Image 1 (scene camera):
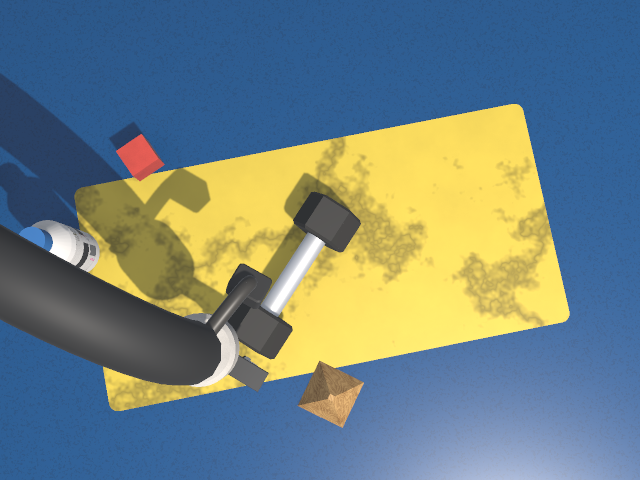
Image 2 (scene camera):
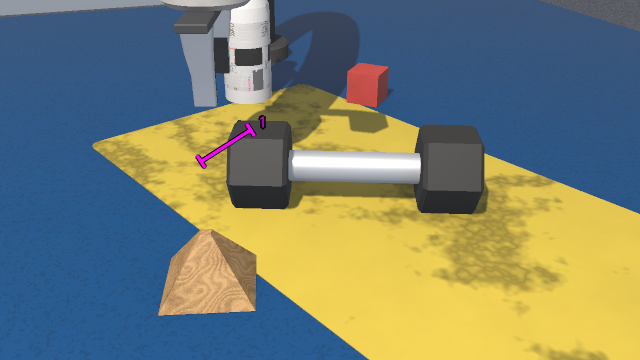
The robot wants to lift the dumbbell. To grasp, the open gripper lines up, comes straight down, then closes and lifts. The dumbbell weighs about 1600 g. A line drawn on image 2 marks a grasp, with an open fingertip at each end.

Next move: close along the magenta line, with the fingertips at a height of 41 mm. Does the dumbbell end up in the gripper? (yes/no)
no
